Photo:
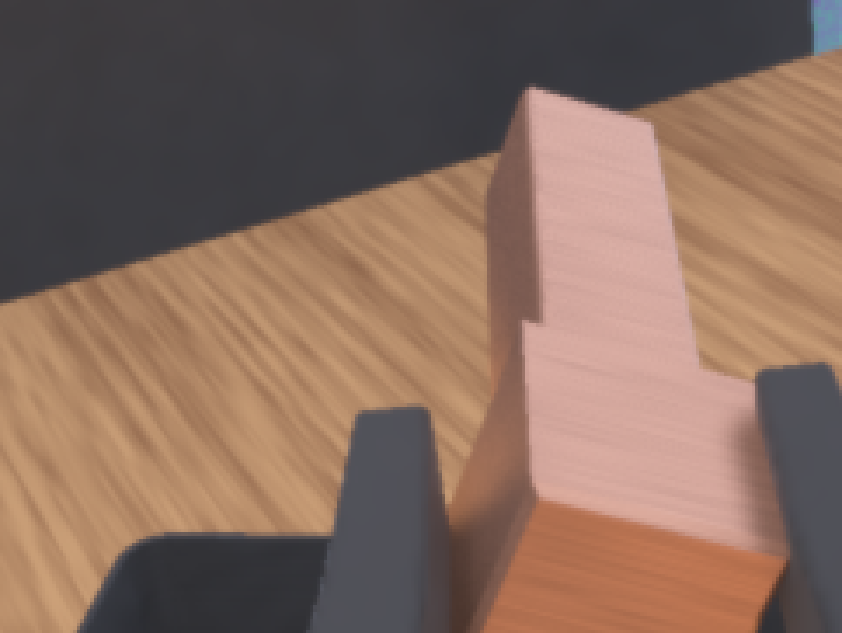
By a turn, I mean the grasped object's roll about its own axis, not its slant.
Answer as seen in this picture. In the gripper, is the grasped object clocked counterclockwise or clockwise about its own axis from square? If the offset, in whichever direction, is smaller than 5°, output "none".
Clockwise
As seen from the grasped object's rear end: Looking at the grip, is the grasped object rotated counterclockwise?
No
